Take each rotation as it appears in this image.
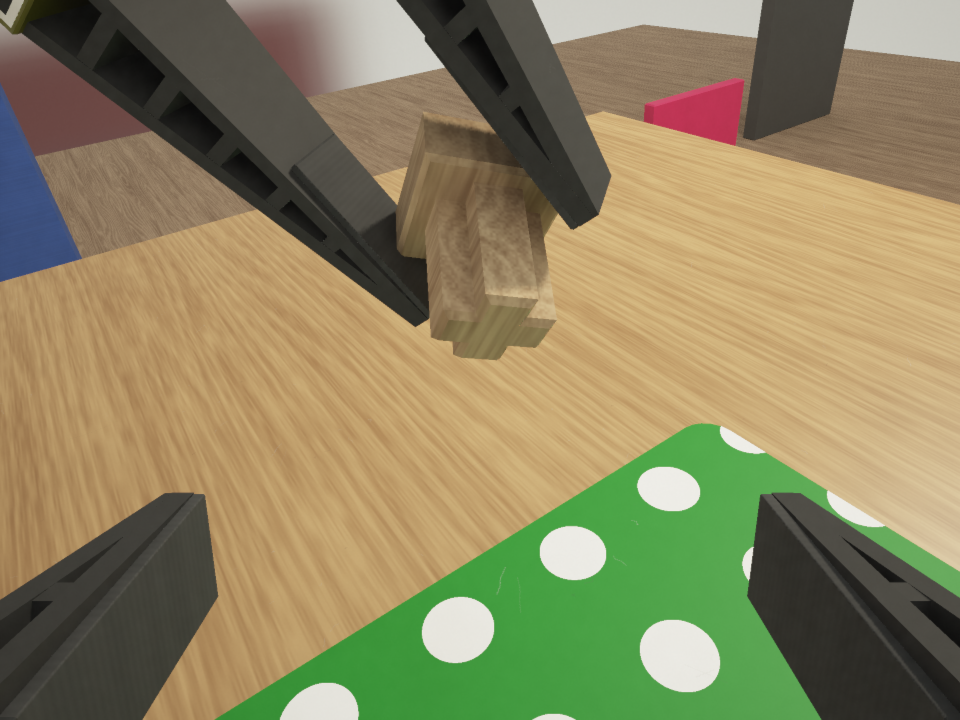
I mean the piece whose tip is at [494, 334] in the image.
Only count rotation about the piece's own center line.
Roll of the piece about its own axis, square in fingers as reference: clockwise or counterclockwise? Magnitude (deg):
Counterclockwise, 29 degrees

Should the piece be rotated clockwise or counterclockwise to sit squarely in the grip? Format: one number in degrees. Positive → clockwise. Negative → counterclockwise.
29
